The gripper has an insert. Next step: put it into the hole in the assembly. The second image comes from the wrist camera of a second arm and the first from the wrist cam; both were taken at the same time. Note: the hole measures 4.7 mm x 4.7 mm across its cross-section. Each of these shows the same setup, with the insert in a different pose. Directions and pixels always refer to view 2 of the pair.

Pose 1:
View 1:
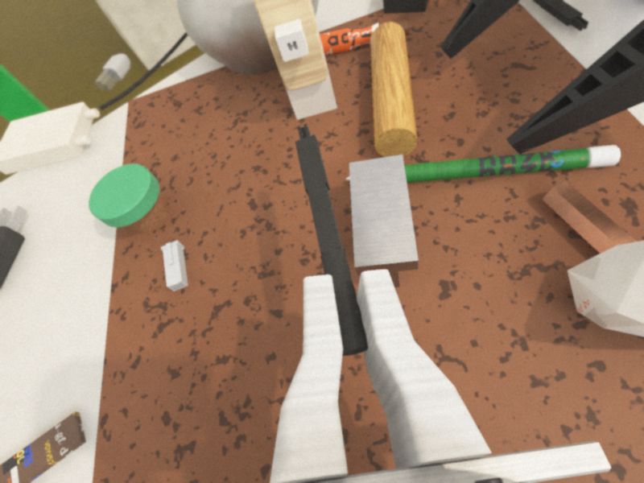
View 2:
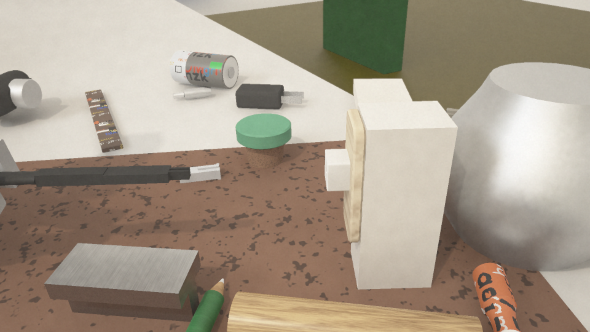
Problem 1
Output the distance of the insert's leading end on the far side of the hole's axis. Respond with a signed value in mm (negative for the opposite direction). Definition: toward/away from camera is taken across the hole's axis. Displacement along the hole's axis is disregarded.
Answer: +1

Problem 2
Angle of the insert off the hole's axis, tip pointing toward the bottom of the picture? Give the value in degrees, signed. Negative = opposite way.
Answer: 0

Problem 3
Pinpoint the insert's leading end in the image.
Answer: (189, 173)

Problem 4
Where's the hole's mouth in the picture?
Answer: (326, 170)

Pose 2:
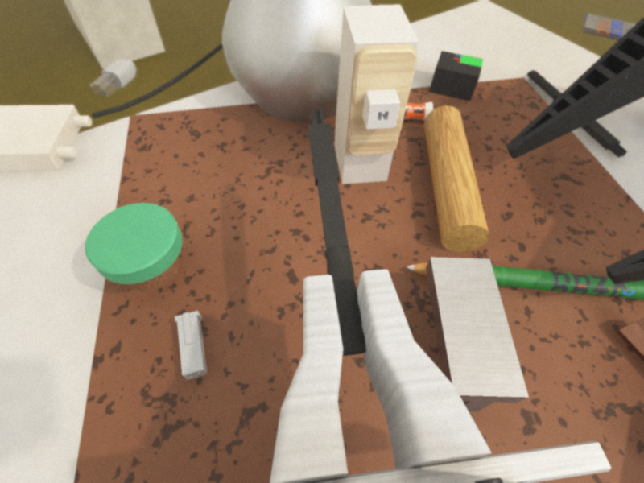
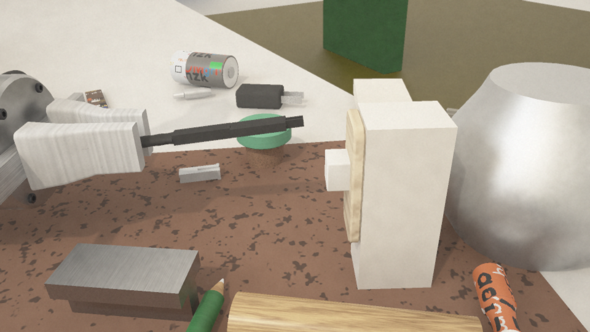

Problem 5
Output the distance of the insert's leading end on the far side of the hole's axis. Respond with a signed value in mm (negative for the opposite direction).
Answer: +23

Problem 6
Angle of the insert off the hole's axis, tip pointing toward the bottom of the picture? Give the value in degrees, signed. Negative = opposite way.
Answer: -6

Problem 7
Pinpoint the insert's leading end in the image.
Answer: (303, 120)

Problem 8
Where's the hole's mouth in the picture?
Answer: (326, 170)

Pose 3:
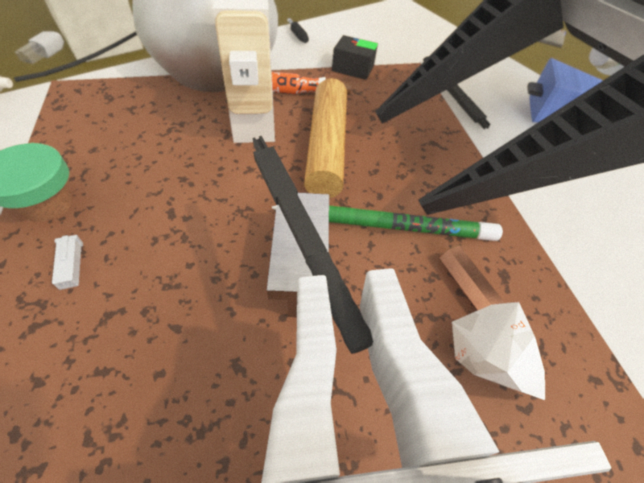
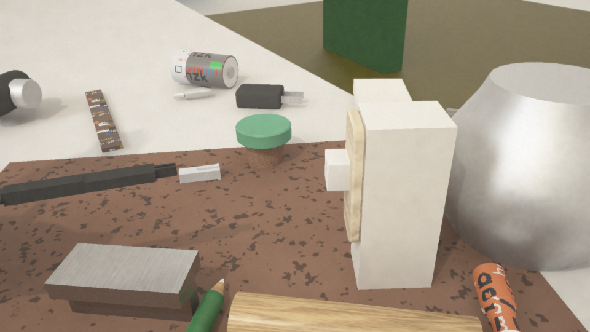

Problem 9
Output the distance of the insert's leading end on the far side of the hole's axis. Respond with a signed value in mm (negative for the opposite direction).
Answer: -9

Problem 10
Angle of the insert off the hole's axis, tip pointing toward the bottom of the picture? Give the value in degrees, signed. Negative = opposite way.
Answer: -8

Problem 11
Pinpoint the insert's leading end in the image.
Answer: (176, 168)

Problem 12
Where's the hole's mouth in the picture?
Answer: (326, 170)

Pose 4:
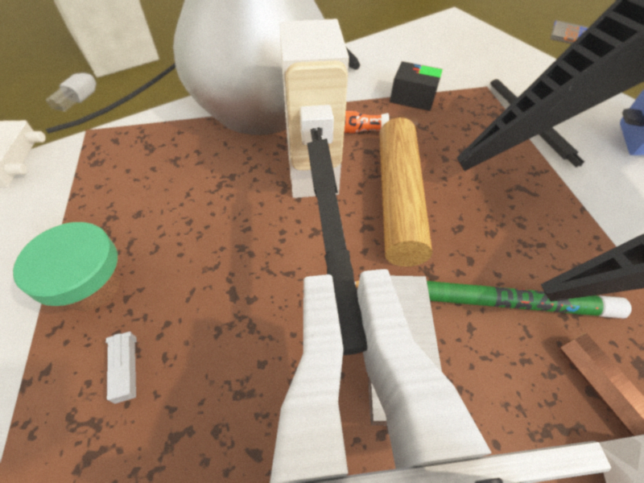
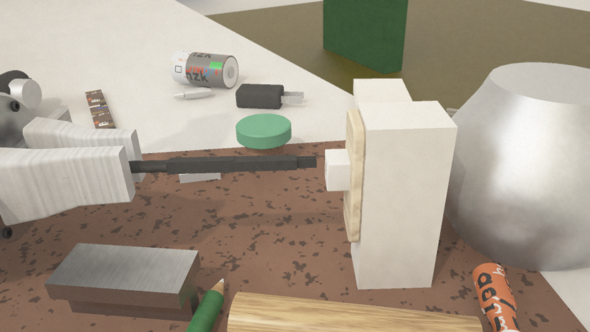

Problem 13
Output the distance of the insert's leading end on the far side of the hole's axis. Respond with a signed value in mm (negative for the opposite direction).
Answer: -1

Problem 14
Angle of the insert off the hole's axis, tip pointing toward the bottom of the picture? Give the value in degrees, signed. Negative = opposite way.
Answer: 0

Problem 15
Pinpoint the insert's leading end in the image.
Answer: (316, 161)

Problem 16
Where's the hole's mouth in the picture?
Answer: (326, 170)

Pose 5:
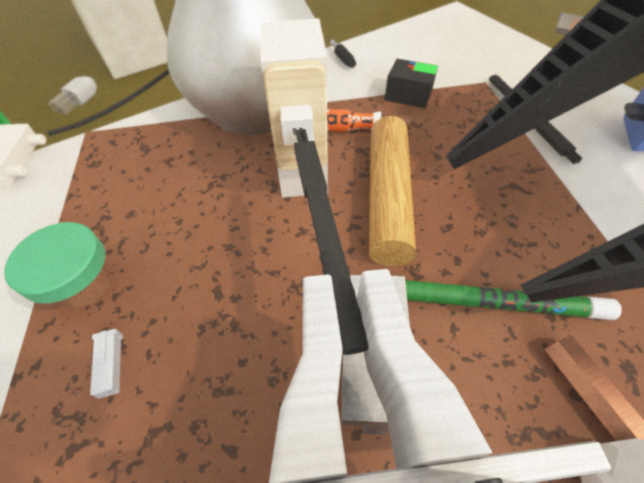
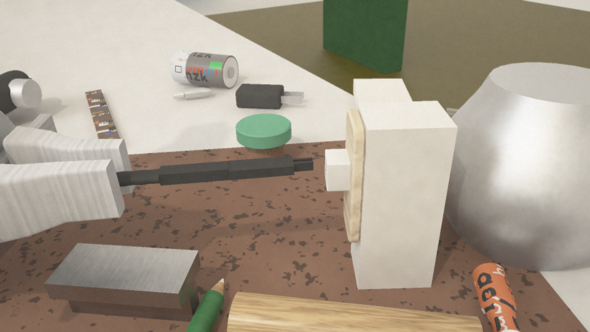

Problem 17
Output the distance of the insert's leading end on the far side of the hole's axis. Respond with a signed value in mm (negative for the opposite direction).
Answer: -3

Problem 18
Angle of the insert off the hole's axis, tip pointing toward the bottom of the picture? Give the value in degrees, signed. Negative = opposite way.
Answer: -3

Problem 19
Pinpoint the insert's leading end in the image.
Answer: (312, 163)

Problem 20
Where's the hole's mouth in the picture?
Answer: (326, 170)
